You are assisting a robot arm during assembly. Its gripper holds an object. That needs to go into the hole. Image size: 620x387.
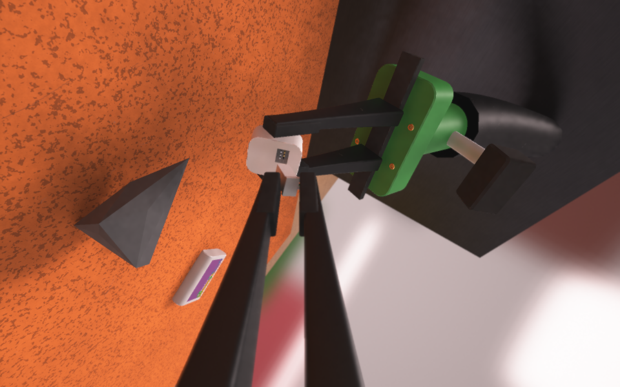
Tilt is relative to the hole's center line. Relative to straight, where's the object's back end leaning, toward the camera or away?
It's leaning toward the camera.
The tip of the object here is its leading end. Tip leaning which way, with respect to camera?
Away from the camera.
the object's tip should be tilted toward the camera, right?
yes
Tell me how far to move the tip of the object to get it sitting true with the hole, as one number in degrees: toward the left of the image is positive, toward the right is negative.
-20.4°
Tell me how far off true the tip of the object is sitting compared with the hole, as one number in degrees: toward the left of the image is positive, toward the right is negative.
20.4°
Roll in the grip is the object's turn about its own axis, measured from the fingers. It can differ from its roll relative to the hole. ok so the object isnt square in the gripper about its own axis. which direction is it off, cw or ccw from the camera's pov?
cw
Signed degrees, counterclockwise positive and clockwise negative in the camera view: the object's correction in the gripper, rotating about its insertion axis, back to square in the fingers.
14.7°
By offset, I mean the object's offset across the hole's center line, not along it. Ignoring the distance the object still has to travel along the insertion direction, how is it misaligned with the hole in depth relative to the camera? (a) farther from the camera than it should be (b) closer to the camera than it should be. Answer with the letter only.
a
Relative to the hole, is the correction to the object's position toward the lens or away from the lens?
Toward the lens
